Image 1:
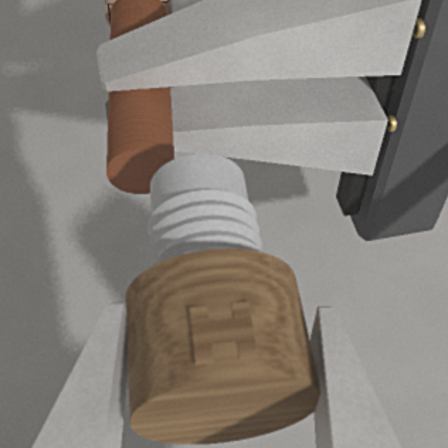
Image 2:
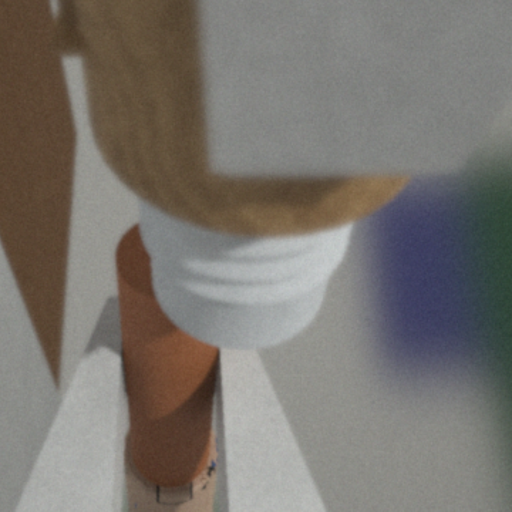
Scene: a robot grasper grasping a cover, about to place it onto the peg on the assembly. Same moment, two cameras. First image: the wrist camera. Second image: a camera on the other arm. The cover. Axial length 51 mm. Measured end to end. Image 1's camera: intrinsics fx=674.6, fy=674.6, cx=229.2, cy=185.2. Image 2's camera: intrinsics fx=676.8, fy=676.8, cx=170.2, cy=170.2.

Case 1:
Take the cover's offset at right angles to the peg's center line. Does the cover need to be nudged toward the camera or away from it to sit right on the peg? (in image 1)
Away from it
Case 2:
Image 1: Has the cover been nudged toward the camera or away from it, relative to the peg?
Toward it
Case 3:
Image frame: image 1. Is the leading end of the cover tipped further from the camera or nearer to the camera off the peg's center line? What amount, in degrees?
1° nearer
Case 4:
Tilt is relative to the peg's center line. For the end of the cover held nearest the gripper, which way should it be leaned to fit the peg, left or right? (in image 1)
left
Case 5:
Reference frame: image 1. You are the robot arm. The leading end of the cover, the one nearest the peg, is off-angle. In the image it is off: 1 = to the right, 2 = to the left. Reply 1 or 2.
2
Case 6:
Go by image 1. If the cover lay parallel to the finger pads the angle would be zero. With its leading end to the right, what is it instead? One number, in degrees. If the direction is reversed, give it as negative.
-8
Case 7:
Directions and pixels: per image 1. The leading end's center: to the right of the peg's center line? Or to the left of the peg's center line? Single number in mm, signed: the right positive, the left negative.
+12.7
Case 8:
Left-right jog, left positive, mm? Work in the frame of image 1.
12.7 mm
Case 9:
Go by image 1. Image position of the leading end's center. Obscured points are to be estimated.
(197, 184)
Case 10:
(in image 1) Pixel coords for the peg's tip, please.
(141, 172)
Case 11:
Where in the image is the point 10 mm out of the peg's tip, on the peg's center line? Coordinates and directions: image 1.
(141, 205)
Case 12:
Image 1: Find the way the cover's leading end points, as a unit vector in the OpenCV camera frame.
[-0.13, -0.77, 0.62]
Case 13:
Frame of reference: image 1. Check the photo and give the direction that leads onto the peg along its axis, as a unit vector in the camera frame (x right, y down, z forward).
[-0.09, -0.77, 0.63]
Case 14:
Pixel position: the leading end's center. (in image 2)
(237, 274)
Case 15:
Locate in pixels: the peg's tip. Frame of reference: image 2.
(170, 254)
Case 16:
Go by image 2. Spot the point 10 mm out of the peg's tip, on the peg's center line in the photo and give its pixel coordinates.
(170, 207)
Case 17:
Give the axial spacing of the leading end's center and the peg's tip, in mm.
11.5
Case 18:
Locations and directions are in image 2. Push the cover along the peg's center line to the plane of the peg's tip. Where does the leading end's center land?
(232, 329)
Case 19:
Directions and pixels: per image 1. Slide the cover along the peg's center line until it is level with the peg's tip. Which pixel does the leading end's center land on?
(194, 146)
